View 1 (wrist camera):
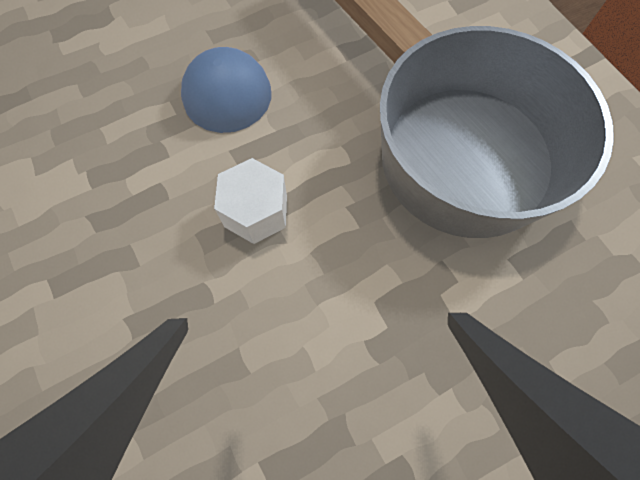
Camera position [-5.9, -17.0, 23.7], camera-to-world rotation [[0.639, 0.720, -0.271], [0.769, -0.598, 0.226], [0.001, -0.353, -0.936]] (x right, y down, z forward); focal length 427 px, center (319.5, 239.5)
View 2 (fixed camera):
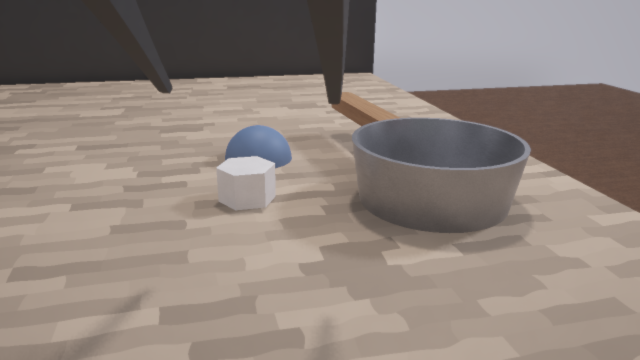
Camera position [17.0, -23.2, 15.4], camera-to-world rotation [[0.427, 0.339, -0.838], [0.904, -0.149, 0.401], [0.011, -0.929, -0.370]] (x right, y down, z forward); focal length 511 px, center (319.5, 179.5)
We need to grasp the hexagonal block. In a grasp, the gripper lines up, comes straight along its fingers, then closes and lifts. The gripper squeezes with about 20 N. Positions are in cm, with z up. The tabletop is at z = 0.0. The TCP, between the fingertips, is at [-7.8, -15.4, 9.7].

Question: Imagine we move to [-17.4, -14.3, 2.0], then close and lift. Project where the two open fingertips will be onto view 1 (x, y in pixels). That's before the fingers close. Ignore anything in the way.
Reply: [150, 202] and [301, 199]

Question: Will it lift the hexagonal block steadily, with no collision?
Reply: Yes

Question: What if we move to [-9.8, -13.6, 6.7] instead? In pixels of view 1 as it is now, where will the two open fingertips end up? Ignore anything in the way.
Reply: [218, 270] and [422, 266]

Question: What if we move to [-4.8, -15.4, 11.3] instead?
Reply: [232, 398] and [542, 391]

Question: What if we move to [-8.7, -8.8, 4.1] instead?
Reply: [323, 241] and [496, 238]

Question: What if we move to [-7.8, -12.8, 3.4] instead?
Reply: [272, 310] and [449, 306]
